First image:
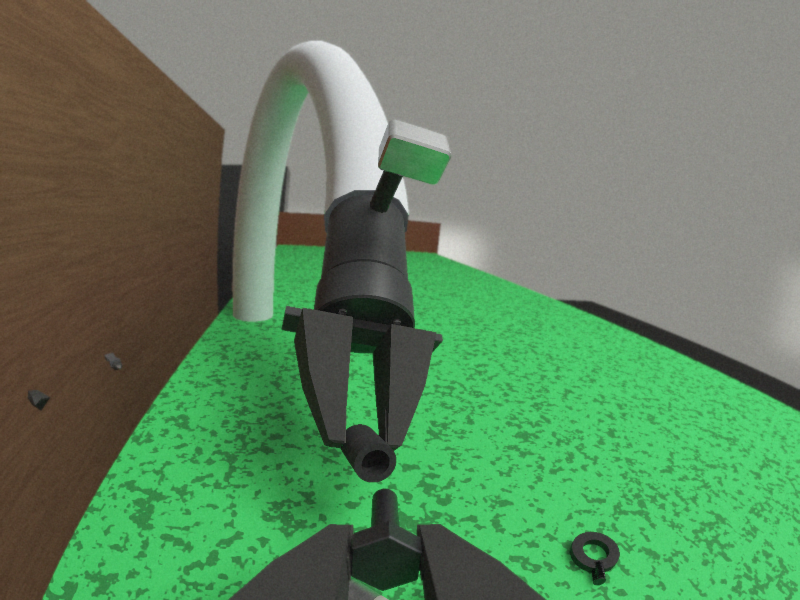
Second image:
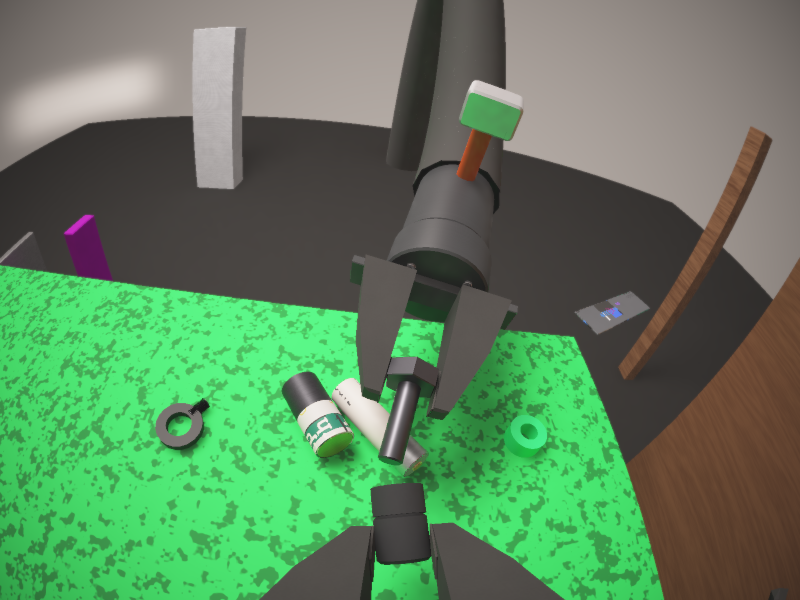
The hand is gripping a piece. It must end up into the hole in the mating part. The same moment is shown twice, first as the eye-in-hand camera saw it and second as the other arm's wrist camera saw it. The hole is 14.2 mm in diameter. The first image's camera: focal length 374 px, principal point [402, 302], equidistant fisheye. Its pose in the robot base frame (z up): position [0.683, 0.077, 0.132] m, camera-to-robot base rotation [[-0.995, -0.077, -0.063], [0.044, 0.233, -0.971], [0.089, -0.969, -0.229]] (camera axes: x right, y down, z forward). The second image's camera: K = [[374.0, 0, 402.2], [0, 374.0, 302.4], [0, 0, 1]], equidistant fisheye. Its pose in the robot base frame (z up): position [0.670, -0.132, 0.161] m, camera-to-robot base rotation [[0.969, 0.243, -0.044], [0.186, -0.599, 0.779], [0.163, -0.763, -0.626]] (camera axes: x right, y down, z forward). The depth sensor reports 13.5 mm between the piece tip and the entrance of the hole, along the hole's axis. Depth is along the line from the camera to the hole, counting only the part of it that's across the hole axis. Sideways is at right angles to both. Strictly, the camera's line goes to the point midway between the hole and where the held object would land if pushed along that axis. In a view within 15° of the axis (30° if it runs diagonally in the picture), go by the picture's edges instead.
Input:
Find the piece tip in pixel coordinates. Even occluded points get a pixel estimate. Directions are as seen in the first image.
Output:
[384, 498]
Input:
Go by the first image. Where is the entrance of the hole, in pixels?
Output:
[375, 463]
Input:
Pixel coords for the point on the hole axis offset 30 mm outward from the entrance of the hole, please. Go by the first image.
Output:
[399, 490]
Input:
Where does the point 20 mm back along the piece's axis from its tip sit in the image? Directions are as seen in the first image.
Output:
[385, 521]
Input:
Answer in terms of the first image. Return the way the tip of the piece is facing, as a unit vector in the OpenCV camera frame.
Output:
[-0.05, -0.01, 1.00]
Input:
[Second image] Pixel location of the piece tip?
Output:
[389, 461]
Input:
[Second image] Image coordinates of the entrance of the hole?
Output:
[396, 487]
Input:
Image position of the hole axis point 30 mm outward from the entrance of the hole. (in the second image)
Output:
[389, 419]
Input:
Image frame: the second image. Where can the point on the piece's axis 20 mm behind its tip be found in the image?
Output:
[400, 422]
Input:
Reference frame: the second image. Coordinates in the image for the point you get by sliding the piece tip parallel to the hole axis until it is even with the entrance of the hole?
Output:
[392, 490]
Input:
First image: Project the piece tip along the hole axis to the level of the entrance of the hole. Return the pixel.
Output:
[375, 485]
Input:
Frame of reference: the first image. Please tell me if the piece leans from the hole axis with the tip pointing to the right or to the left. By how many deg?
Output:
Right, 17°
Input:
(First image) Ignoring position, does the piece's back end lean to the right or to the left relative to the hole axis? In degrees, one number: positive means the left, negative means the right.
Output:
17
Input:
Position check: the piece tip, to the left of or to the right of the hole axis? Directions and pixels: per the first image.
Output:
Left
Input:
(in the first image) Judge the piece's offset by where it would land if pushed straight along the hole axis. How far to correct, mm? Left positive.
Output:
-7.0 mm
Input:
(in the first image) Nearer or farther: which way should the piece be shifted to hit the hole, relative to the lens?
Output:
Nearer
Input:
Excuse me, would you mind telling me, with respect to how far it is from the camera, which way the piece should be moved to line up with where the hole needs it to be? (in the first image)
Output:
Nearer the camera
